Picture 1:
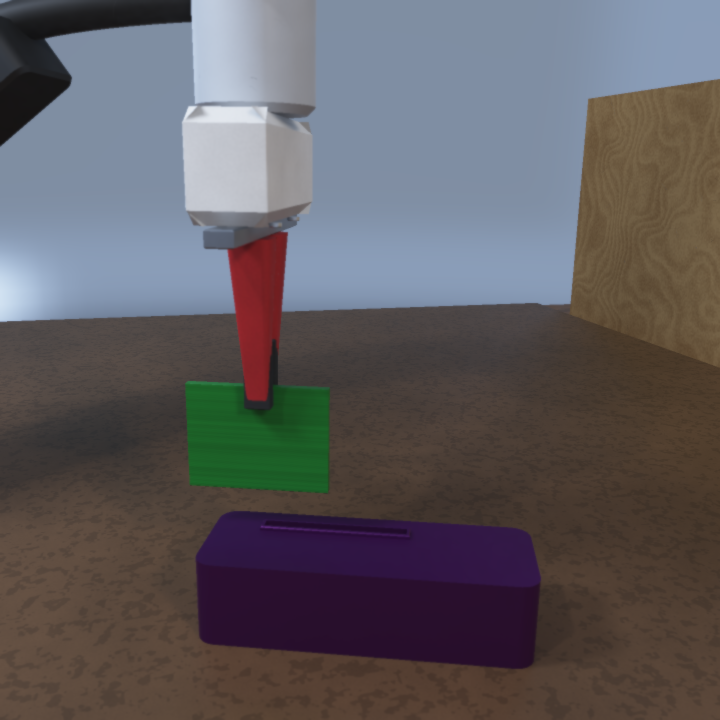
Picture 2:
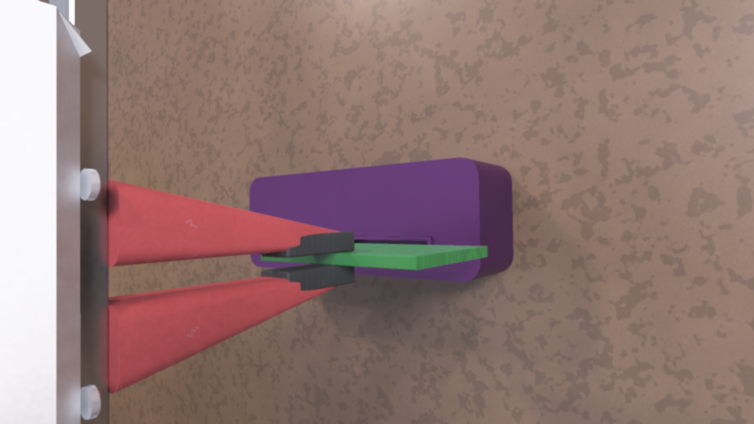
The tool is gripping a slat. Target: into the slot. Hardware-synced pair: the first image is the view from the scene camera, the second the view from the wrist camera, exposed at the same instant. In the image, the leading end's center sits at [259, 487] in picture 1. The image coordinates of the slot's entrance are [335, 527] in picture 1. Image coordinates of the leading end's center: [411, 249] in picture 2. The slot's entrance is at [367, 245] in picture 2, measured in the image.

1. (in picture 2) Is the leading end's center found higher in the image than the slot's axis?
no
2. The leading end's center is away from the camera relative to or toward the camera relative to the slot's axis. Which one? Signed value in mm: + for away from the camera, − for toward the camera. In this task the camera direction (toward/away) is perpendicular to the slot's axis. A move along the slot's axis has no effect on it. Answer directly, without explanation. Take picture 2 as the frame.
-31.5
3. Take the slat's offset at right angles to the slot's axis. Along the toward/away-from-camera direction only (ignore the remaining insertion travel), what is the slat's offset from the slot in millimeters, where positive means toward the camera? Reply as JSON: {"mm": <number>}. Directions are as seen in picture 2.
{"mm": 31.5}
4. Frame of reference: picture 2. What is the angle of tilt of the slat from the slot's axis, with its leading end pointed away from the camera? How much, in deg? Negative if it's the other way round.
0
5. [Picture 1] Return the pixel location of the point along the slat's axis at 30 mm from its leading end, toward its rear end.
[257, 418]
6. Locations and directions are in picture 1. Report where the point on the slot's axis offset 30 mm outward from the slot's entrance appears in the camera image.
[336, 458]
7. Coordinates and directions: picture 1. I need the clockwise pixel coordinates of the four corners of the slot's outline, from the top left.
[266, 520], [407, 529], [406, 534], [264, 525]
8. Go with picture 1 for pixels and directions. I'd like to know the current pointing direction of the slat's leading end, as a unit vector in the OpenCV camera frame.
[-0.02, 0.97, 0.25]
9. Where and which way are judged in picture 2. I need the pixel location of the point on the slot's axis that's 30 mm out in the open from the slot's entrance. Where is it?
[318, 249]
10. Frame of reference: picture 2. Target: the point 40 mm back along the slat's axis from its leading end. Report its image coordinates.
[336, 257]
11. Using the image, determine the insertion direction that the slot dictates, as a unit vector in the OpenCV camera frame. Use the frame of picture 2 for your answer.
[0.59, 0.01, 0.81]
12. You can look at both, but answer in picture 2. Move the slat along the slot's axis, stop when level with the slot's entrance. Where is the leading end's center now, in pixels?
[432, 246]
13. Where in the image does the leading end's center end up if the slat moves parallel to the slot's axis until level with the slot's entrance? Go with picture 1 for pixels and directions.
[259, 522]
